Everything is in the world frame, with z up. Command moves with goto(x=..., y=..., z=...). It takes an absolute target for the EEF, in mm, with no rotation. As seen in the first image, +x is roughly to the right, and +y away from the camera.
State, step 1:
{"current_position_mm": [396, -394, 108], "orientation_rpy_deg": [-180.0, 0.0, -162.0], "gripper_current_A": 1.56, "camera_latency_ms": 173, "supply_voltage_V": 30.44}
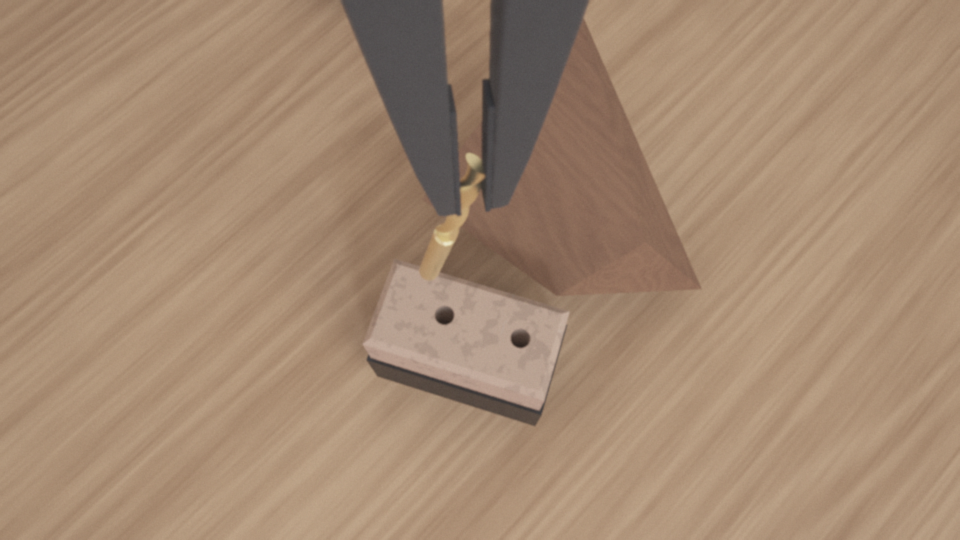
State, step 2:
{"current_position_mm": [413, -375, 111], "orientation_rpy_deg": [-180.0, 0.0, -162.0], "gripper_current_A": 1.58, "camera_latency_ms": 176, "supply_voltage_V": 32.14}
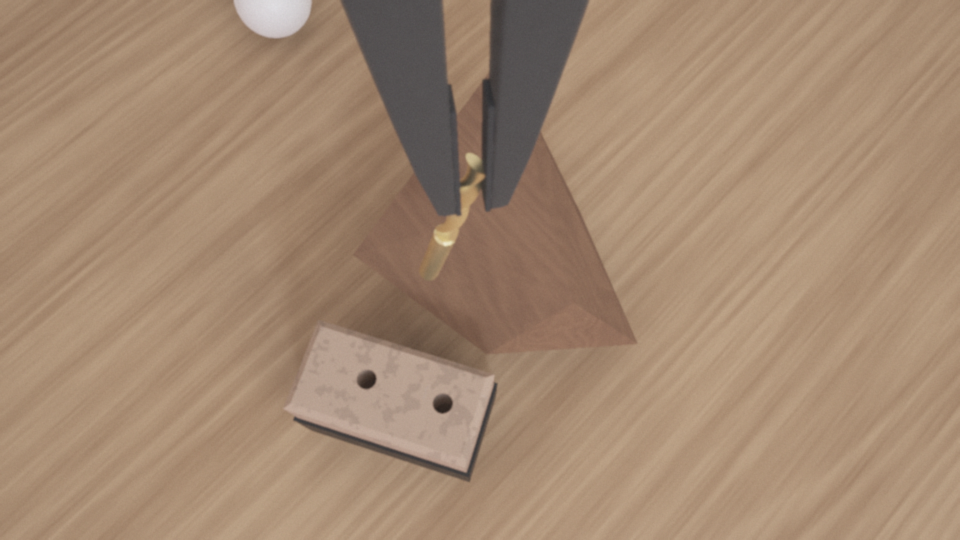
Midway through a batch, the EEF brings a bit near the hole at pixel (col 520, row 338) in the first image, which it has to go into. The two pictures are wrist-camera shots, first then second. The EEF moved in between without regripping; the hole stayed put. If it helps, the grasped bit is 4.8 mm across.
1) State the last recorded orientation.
[-180.0, 0.0, -162.0]

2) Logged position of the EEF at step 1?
[396, -394, 108]
